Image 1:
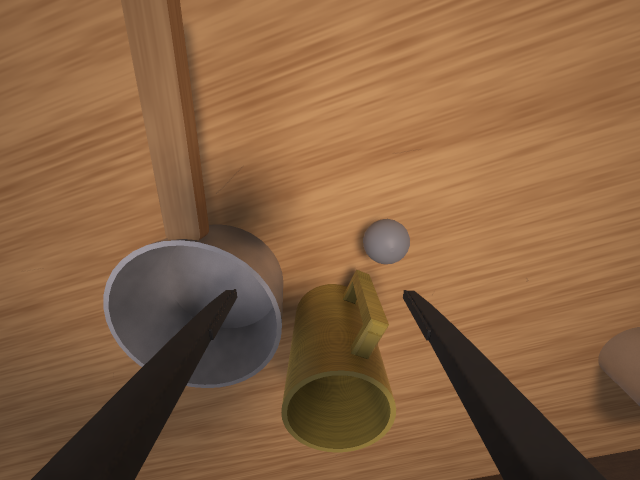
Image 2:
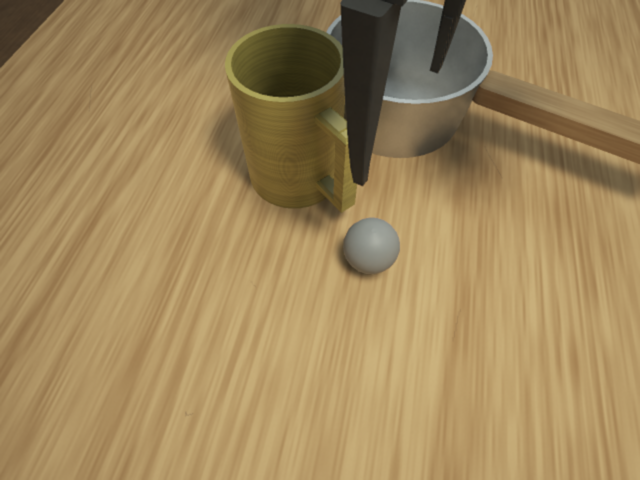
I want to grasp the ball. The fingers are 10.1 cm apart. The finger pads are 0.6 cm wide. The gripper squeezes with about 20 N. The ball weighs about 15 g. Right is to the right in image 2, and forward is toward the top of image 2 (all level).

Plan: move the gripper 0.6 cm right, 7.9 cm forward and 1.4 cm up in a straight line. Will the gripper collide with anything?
Yes.
